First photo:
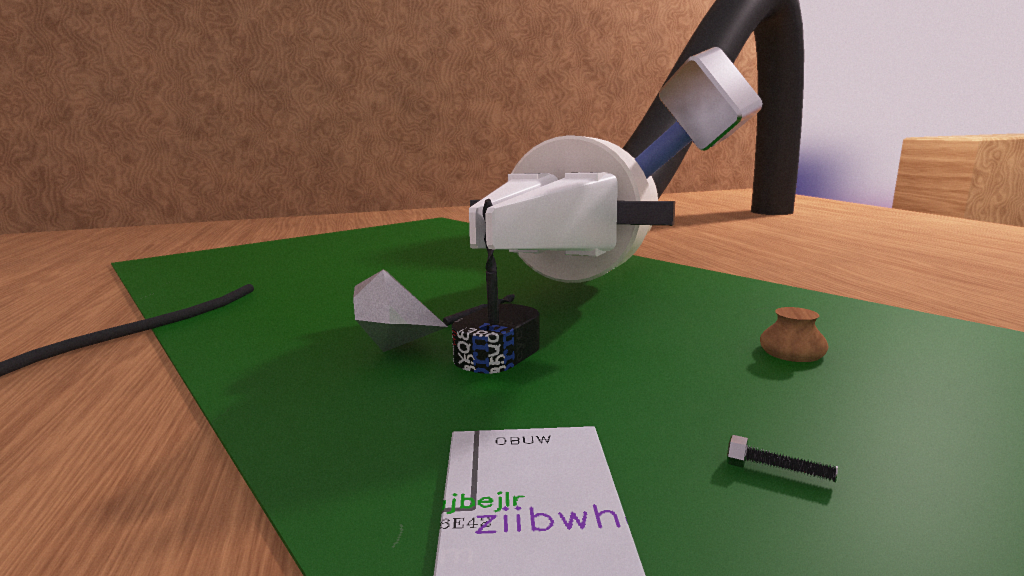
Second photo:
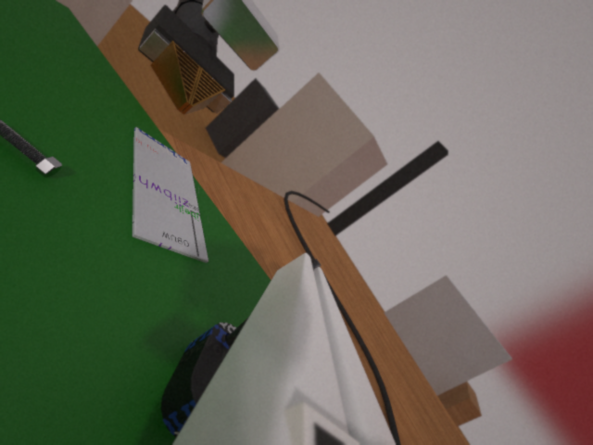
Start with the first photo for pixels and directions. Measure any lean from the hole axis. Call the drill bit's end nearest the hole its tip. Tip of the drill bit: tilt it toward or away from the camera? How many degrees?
Toward, 8°
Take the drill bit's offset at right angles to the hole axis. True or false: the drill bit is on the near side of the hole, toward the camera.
False
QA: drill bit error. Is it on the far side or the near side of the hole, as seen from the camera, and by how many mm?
Far side, 2.4 mm
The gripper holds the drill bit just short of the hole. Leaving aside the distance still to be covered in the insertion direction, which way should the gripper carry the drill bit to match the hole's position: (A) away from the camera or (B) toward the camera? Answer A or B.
B
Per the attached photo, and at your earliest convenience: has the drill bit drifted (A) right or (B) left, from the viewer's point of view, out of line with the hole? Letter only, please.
A
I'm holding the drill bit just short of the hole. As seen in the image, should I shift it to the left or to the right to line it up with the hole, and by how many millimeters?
To the left, 3.1 mm
